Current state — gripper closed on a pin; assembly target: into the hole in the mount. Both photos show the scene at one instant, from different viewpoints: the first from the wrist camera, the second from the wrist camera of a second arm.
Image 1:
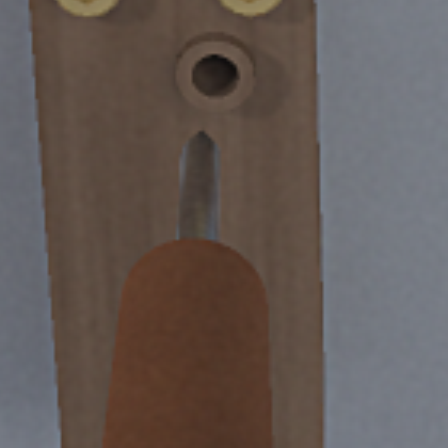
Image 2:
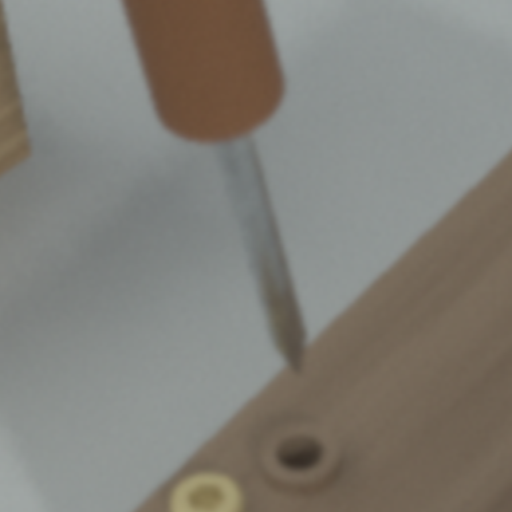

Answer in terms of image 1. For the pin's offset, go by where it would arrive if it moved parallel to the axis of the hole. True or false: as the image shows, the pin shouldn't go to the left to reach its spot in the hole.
True

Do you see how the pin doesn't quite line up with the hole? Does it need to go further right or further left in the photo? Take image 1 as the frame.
It needs to go further right.

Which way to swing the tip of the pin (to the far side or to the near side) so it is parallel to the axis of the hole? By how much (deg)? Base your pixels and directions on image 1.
7.2° to the near side

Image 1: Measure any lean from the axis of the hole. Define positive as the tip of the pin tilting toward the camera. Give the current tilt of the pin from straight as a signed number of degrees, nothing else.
-7.2

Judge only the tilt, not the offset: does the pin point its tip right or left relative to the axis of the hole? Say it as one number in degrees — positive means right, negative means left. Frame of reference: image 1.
-1.4

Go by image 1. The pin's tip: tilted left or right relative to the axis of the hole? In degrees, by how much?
1.4° left

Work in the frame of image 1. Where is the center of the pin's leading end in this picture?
(201, 133)

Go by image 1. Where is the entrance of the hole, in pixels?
(215, 76)

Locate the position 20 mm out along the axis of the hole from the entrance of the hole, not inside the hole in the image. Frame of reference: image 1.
(203, 189)

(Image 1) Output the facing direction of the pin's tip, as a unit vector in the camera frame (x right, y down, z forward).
[0.08, -0.21, 0.97]

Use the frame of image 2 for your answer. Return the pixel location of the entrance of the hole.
(299, 452)

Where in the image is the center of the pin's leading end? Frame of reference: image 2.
(298, 372)

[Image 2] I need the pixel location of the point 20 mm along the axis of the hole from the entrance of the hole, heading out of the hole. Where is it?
(281, 286)

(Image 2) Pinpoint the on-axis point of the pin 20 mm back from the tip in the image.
(252, 210)

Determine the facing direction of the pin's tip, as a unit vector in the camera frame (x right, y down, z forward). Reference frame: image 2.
[0.14, 0.52, 0.84]

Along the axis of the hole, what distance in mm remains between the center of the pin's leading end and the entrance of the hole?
10.1 mm

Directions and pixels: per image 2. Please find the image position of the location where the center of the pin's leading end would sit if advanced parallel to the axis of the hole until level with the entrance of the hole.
(307, 454)

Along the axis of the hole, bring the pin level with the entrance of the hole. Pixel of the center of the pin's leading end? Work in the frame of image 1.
(208, 79)

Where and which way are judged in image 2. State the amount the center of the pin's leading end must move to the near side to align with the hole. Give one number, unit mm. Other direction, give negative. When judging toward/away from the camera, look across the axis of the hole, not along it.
-0.3
